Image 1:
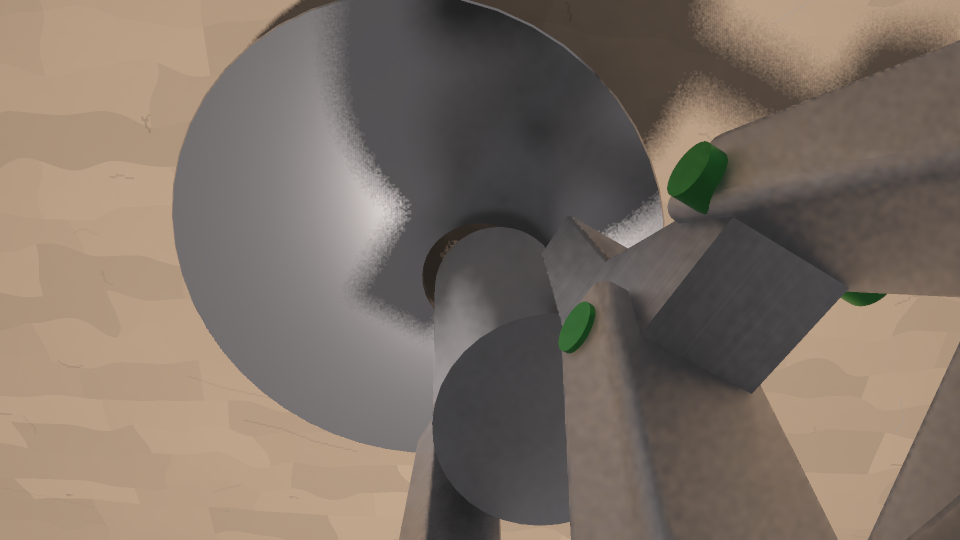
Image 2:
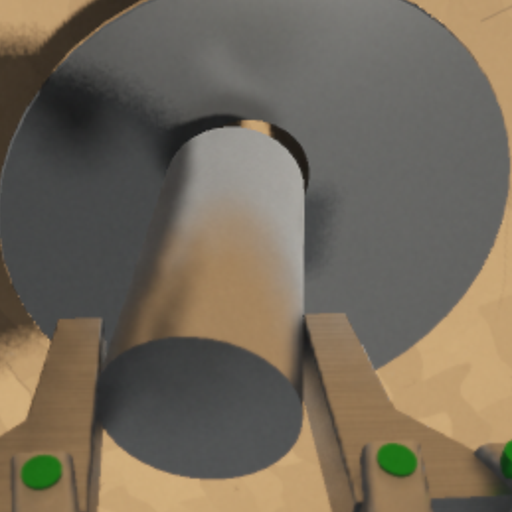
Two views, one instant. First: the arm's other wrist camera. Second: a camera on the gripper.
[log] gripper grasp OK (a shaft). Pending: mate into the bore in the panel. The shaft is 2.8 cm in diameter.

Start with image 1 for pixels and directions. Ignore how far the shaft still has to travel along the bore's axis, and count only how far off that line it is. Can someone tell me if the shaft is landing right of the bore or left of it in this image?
It's landing right of it.
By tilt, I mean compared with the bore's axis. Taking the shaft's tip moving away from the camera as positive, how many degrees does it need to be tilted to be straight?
-11°
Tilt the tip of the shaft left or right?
Right
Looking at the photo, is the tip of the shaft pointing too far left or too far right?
It's pointing too far left.
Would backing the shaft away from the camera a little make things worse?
No
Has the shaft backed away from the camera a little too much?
No
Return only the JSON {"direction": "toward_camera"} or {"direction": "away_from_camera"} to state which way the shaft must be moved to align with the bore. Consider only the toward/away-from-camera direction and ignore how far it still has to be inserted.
{"direction": "away_from_camera"}
